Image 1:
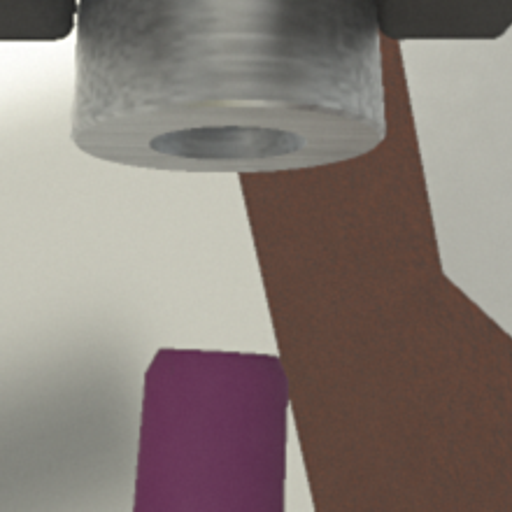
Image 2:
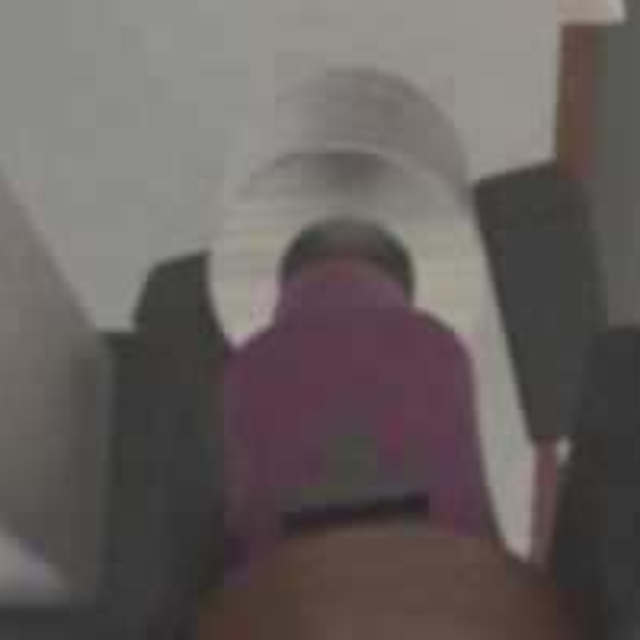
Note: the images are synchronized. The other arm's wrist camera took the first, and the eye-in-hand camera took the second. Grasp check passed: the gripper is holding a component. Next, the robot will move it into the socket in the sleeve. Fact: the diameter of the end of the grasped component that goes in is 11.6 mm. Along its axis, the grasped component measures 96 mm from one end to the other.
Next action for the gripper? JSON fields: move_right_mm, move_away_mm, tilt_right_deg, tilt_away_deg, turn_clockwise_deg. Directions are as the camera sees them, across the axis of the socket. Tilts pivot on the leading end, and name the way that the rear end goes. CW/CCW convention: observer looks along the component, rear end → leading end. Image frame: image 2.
{"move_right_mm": 0.4, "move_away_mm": 4.5, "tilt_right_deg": -4, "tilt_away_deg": 1, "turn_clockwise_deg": 0}
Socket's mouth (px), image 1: (228, 144)
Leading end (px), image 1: (218, 352)
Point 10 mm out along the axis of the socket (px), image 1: (229, 269)
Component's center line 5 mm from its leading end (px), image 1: (214, 420)
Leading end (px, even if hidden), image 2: (341, 315)
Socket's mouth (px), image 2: (347, 284)
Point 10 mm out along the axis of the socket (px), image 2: (345, 332)
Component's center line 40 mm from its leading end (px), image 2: (373, 603)
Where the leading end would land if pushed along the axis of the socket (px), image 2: (344, 238)
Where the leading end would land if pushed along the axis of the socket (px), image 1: (217, 155)
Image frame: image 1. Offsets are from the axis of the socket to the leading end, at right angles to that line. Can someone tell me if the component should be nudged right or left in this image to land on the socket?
It should be nudged right.
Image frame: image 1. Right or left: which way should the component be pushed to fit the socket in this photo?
It should be pushed to the right.
